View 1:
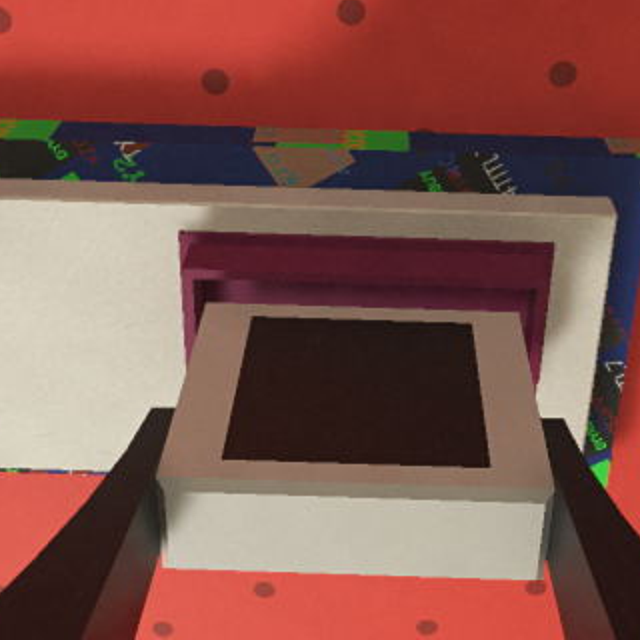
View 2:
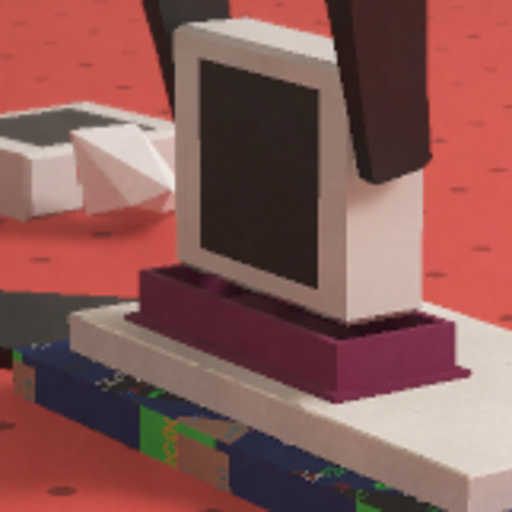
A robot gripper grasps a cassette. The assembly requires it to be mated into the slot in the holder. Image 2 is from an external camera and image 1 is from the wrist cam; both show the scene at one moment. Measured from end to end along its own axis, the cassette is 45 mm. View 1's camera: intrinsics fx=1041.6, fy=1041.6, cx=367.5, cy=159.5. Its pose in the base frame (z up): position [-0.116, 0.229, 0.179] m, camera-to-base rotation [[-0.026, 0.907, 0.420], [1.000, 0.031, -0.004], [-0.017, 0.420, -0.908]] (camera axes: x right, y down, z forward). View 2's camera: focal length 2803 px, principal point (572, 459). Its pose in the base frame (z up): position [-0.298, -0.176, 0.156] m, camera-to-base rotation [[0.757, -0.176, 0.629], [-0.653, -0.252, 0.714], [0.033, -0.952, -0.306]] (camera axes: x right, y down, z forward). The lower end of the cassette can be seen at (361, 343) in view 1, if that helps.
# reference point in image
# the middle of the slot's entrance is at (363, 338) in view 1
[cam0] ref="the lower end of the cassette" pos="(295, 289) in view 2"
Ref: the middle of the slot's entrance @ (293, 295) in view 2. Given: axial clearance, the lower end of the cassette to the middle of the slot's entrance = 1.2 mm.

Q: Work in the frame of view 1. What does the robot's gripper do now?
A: It's lined up and straight, so push it straight in.
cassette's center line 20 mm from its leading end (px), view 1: (358, 416)
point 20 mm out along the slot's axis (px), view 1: (360, 410)
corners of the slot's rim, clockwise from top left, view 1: (192, 278), (537, 289), (525, 394), (198, 384)
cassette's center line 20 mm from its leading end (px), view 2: (295, 181)
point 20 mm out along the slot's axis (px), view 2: (293, 187)
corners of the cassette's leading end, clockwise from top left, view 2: (186, 266), (247, 256), (410, 314), (347, 325)
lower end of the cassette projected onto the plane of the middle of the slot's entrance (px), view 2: (295, 295)
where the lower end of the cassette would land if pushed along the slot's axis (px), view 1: (361, 339)
